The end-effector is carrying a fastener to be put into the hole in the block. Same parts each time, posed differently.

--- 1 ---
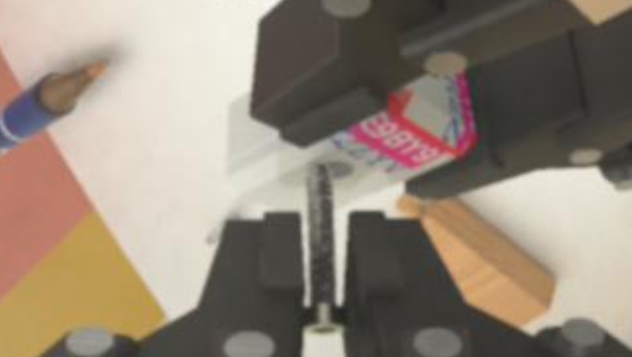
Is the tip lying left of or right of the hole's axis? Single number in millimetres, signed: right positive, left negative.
-2.4
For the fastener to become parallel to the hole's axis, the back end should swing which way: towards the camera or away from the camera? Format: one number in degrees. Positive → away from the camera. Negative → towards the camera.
-1
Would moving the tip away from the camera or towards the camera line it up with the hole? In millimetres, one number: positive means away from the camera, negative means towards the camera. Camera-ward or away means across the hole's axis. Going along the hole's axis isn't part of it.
+1.0
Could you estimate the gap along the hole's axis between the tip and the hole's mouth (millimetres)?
0.2 mm

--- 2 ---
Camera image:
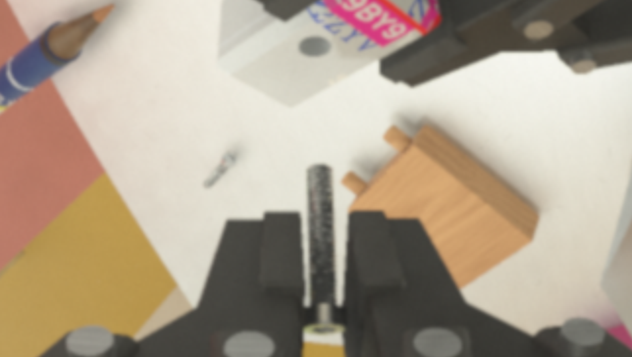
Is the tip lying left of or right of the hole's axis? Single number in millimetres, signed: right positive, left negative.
0.0
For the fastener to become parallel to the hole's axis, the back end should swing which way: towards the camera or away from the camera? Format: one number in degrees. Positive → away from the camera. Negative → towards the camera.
0
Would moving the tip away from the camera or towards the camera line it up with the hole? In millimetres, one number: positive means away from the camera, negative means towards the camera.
0.0
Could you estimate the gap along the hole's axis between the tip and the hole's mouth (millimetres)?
22.9 mm

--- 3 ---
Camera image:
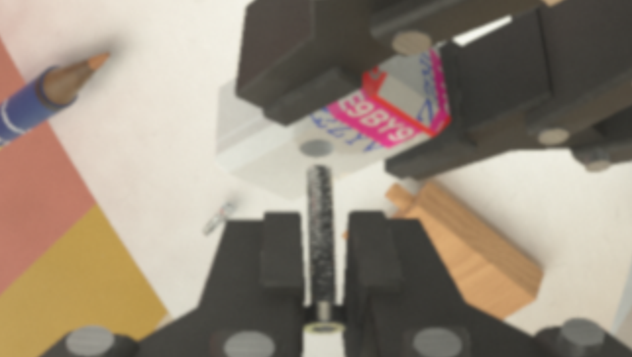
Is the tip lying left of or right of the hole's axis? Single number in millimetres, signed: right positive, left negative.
+0.2
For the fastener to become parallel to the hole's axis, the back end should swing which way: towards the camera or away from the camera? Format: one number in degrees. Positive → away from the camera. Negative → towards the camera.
+1
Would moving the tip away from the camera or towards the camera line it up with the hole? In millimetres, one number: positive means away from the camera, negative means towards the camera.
+4.0
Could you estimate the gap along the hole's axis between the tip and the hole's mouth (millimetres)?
6.1 mm

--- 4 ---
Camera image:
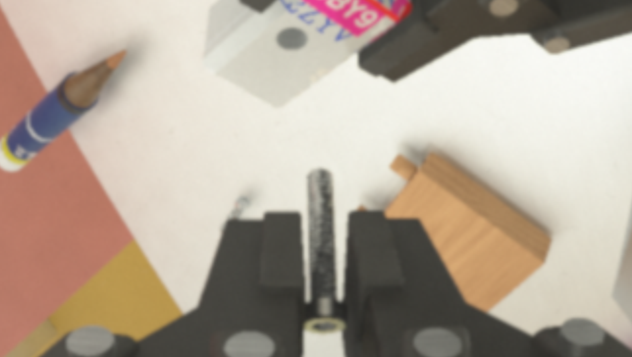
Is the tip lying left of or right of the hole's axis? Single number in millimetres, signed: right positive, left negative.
+3.9
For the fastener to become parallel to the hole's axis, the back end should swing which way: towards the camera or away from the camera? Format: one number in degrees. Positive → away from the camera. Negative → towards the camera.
0
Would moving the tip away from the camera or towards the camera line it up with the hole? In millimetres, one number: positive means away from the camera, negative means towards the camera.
-1.8
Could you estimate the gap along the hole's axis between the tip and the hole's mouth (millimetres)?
27.2 mm

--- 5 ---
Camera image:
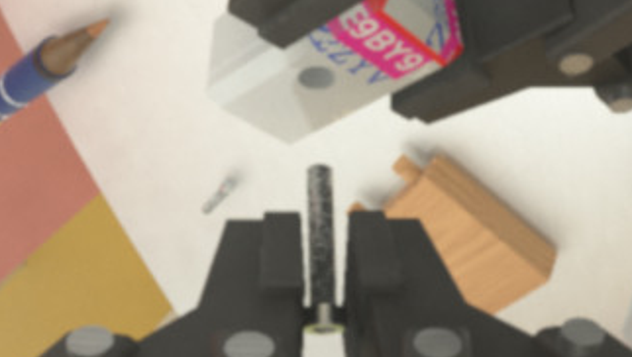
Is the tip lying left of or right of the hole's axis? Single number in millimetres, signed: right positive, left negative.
+0.2
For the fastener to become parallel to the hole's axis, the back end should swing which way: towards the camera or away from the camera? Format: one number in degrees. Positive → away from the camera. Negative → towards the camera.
-1
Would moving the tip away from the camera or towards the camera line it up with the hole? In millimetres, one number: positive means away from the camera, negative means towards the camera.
-9.3
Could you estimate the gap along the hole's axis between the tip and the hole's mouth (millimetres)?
9.7 mm

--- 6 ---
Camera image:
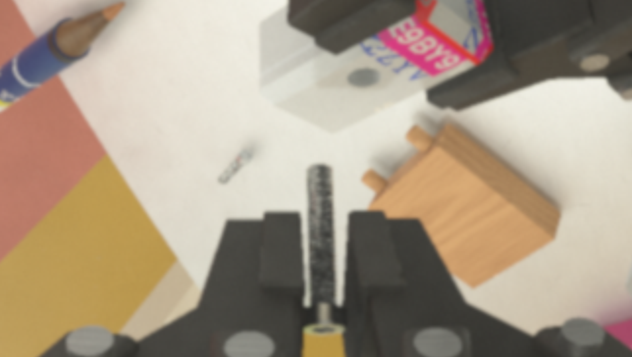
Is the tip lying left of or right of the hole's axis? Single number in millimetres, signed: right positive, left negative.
-7.9
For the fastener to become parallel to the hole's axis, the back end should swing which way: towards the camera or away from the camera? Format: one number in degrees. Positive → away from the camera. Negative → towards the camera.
+3
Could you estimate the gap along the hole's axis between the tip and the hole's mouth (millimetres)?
15.9 mm

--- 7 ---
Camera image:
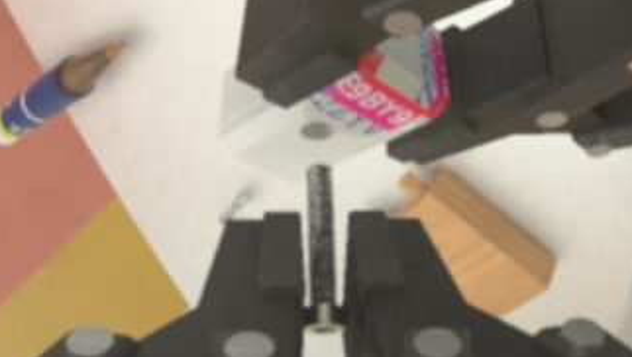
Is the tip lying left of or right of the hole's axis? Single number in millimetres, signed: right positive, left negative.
+0.2
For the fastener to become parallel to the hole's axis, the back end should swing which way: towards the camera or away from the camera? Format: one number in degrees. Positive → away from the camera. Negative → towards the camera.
0
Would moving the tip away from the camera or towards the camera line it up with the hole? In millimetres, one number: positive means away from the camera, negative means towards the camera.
+4.1
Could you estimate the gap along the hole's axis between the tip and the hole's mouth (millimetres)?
9.1 mm
